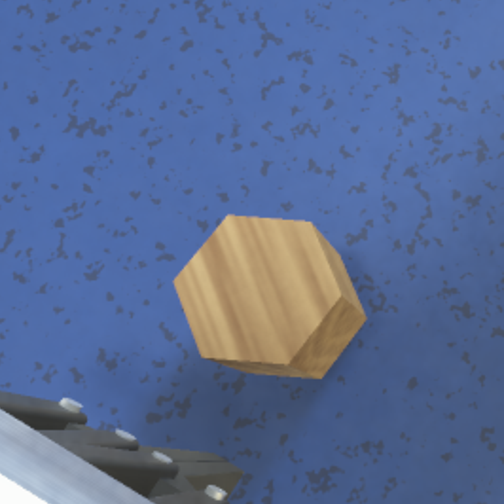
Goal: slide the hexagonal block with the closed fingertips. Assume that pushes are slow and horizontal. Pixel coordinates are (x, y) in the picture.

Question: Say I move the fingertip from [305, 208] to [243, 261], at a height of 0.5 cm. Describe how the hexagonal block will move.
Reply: It slides, and turns counterclockwise by about 30° (seen from above).
